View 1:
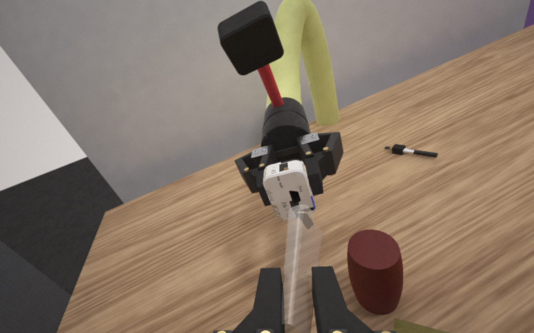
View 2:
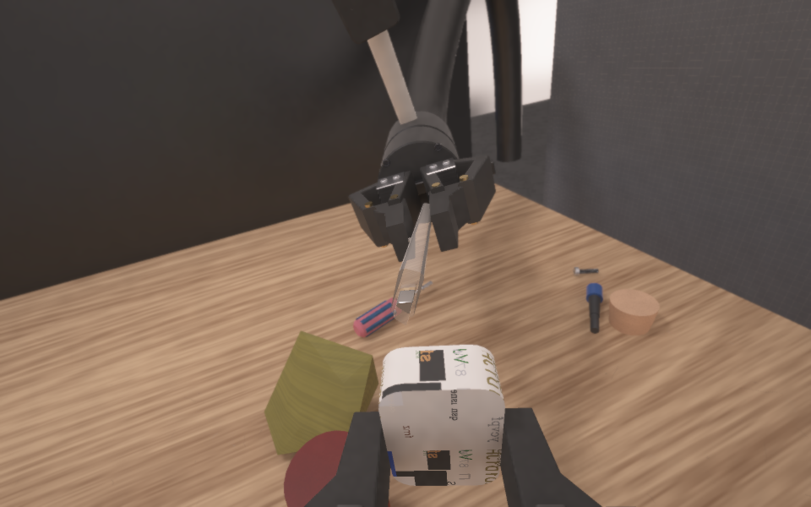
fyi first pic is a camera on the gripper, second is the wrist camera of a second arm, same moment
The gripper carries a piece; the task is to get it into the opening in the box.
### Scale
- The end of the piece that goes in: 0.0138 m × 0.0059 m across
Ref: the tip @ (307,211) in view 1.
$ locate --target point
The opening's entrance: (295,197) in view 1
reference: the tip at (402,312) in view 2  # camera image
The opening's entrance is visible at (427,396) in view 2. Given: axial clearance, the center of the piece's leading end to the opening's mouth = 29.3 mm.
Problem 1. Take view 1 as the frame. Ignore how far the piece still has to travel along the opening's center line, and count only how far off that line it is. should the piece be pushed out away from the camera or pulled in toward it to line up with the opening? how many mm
pushed out away from the camera, 12 mm
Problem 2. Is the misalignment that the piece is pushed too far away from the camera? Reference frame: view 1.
No
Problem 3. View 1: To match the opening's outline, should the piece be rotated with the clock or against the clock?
with
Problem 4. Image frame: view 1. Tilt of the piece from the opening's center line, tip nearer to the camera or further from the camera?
Further
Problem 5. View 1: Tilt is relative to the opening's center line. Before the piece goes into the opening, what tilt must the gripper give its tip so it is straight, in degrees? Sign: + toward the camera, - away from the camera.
+4°
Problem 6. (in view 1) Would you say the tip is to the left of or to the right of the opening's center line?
Right
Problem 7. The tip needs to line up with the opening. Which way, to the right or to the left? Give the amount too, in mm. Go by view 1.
Left, 7 mm
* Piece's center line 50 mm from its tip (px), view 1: (299,283)
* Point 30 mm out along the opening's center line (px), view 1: (298,226)
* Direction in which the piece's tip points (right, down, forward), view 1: [0.23, -0.48, 0.85]
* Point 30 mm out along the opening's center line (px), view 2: (425,330)
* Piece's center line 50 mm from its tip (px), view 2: (420,237)
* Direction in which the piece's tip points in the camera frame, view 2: [-0.18, 0.60, -0.78]
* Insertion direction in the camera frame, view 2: [-0.04, 0.52, -0.85]
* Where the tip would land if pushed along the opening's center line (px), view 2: (398,375)
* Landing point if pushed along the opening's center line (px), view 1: (302,184)
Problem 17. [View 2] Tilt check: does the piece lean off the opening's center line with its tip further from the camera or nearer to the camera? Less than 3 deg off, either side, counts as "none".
Further
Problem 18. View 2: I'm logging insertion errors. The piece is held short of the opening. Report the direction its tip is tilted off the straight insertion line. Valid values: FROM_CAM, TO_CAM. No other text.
FROM_CAM
